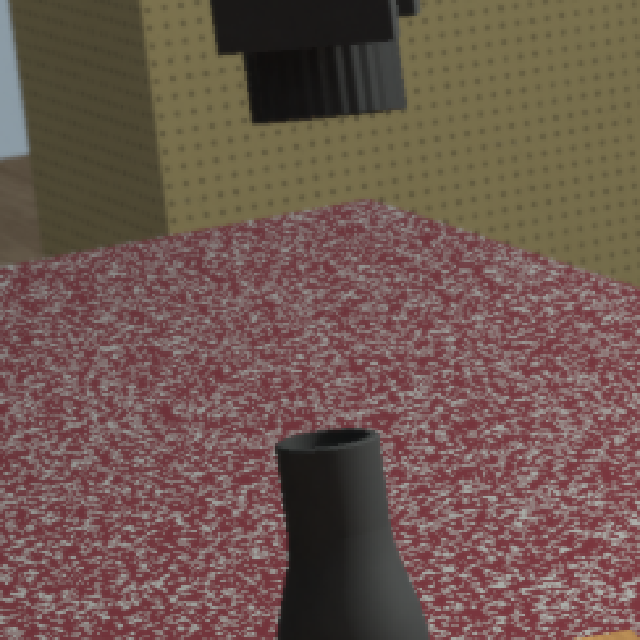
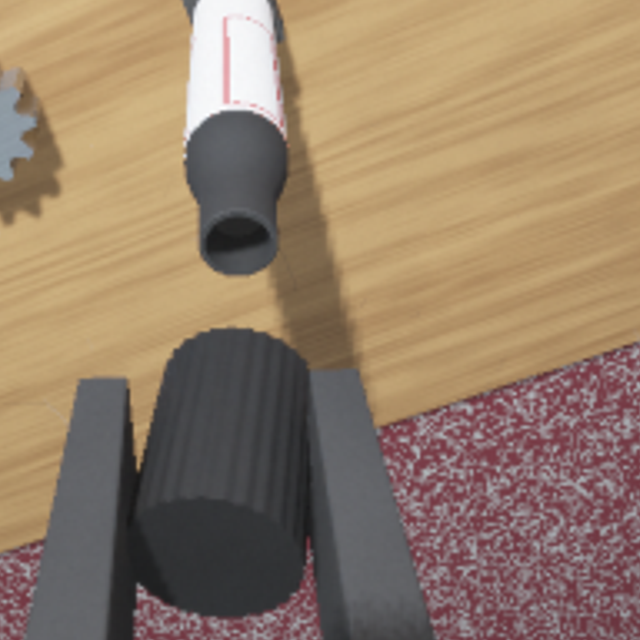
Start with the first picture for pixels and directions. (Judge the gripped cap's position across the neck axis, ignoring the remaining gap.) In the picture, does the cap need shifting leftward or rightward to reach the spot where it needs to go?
It needs shifting leftward.
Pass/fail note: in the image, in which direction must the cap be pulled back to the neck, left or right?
Left
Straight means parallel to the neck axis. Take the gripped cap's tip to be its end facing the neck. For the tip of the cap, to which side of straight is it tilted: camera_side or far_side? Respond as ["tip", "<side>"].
["tip", "camera_side"]
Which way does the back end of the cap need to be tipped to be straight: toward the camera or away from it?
The back end needs to be tipped toward the camera.
